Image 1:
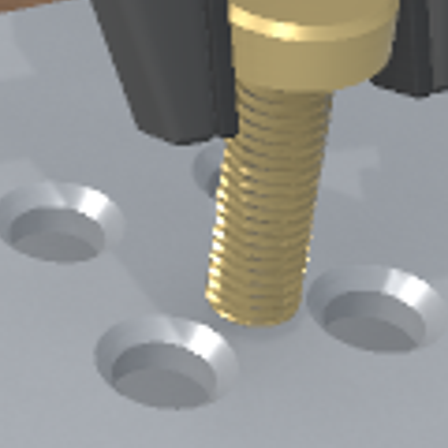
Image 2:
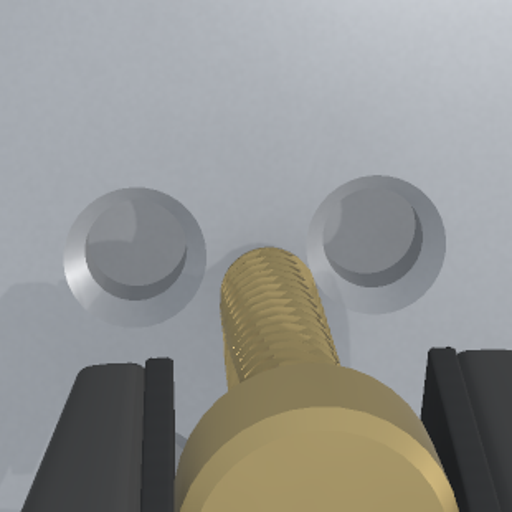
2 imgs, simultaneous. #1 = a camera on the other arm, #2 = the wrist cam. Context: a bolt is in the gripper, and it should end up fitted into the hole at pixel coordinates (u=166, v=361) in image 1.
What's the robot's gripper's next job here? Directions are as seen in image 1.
Shift the bolt 7.8 mm to the left and 9.4 mm nearer to the camera. Then slide it straight in.
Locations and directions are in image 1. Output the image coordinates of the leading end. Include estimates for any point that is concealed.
(252,299)
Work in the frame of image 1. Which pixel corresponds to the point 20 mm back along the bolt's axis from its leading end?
(275,144)
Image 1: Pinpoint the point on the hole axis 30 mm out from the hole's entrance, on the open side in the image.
(198,123)
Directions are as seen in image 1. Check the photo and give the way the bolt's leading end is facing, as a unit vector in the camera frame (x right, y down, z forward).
[0.01, 0.82, 0.58]
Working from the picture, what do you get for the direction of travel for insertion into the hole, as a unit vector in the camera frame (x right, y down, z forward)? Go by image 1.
[0.00, 0.82, 0.58]
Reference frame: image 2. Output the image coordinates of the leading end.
(267,292)
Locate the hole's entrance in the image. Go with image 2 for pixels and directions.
(376,245)
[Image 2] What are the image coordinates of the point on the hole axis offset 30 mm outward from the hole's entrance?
(448,396)
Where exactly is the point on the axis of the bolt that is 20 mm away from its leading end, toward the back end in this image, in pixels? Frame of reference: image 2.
(288,397)
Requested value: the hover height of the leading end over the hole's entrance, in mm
2.3
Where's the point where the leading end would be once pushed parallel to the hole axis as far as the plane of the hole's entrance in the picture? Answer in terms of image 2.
(265,282)
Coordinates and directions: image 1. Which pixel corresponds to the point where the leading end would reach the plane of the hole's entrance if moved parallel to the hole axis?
(249,316)
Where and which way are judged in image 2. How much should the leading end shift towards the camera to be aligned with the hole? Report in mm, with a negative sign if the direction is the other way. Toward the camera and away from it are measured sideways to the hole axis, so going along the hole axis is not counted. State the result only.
0.0
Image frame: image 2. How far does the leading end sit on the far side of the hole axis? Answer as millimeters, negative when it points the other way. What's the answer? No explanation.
0.0
